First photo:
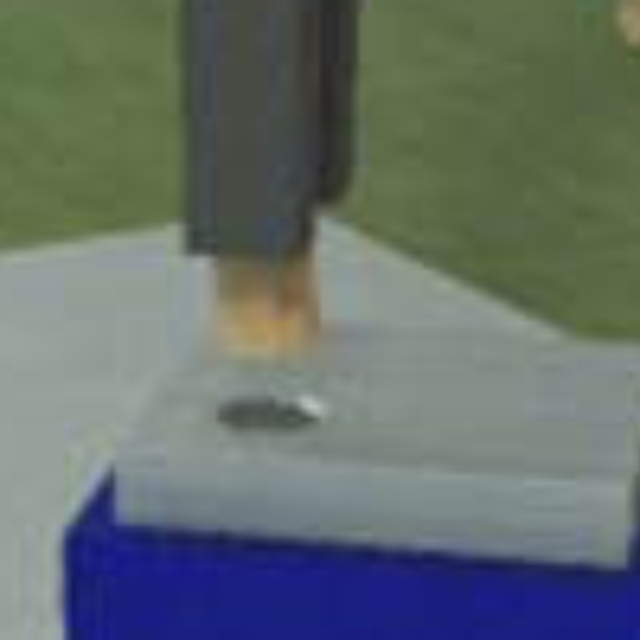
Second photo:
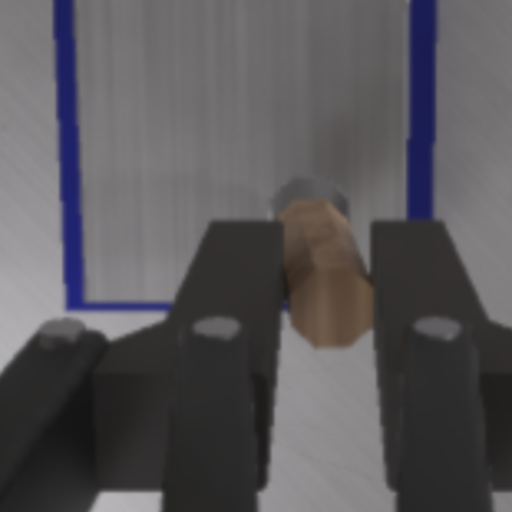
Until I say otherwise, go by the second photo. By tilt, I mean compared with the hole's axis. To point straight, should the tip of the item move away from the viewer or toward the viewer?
away

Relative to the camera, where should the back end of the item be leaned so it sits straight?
Toward the camera

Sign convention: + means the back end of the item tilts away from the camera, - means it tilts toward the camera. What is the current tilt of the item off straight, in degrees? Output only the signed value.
+2

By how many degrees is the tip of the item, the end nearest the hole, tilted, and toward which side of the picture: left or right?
7° to the left

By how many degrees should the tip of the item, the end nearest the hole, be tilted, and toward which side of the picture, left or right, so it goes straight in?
7° to the right

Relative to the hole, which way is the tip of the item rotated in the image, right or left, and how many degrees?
Left, 7 degrees
